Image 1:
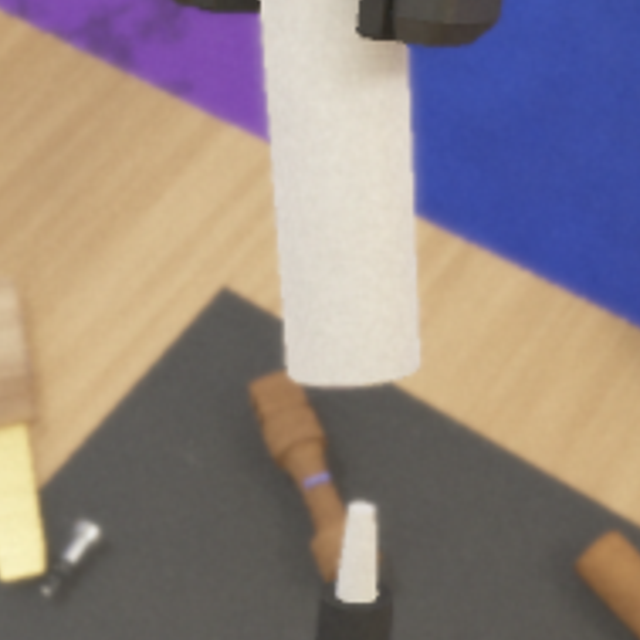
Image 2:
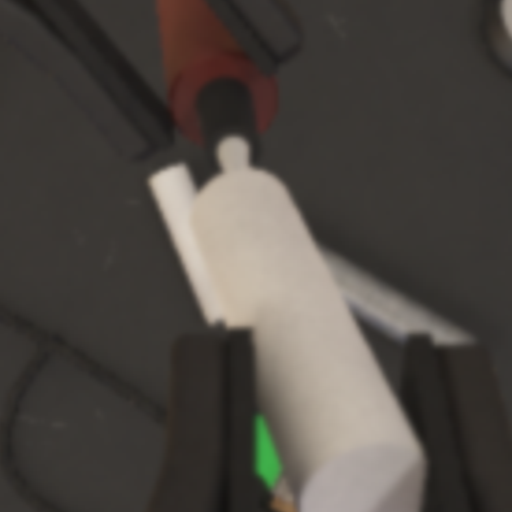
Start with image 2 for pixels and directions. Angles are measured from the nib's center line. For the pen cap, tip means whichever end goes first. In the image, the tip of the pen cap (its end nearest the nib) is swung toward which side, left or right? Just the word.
left

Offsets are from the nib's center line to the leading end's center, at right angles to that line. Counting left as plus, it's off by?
0.6 mm

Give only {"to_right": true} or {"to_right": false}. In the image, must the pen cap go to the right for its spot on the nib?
{"to_right": true}

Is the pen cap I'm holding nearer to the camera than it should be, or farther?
It's nearer than it should be.
